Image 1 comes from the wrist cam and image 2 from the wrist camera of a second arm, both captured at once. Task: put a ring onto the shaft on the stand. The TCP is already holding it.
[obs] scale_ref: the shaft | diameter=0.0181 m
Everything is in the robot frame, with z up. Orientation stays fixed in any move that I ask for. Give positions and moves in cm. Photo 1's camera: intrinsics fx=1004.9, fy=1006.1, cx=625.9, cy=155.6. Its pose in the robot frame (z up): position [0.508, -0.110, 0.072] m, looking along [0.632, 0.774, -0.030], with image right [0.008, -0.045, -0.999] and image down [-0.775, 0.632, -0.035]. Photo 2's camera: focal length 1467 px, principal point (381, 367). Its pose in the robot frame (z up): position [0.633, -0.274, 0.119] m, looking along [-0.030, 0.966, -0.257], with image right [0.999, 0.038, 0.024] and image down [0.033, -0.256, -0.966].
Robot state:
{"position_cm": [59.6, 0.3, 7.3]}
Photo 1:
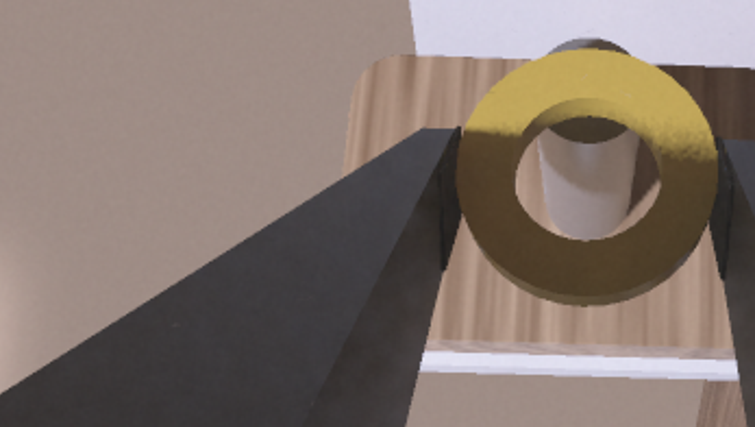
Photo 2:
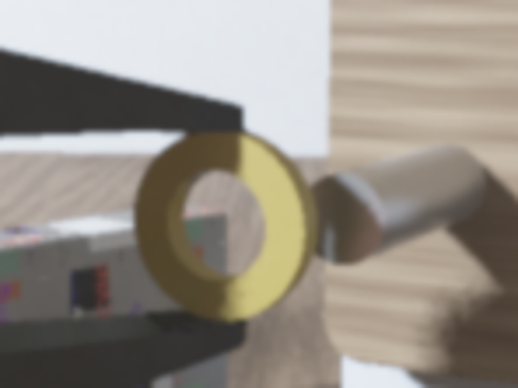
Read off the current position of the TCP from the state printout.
[59.6, 0.3, 7.3]
